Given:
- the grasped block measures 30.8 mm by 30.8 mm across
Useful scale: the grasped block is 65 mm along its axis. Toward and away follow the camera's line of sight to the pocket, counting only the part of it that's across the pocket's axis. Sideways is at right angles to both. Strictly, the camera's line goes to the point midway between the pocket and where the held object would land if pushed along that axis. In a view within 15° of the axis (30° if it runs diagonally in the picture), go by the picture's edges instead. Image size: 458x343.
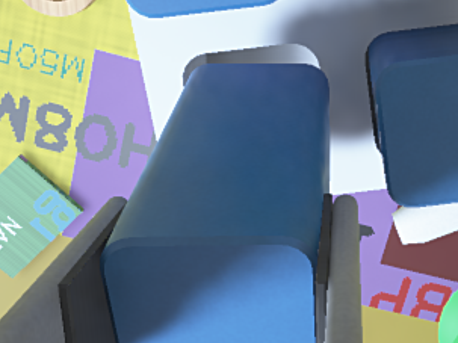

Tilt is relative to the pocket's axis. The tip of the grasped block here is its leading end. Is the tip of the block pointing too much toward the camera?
Yes
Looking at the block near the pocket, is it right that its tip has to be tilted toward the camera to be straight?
No
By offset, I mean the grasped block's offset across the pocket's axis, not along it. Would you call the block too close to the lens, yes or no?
Yes
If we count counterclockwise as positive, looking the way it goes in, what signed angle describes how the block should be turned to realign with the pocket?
7°
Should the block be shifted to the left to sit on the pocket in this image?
Yes
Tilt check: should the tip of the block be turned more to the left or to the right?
right
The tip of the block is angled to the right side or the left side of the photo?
It is angled to the left side.
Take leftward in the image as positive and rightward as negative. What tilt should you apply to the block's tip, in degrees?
-5°
